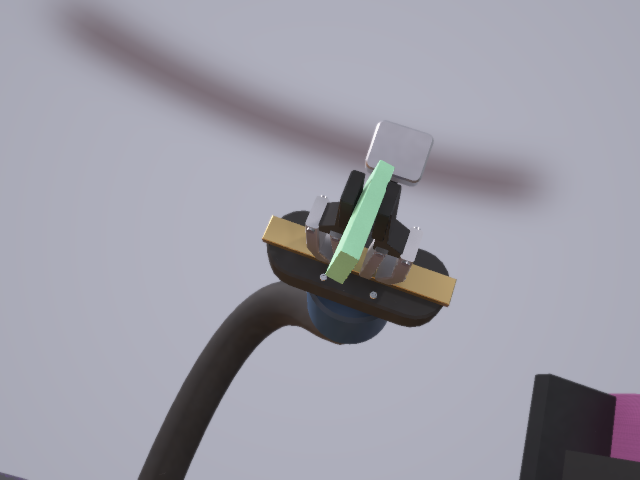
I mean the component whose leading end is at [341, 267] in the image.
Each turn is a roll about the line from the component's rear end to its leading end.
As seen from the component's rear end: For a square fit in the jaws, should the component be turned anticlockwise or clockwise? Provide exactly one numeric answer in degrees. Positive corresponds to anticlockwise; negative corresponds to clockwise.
-13.4
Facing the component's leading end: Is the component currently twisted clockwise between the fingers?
Yes
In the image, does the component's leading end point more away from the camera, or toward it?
Toward
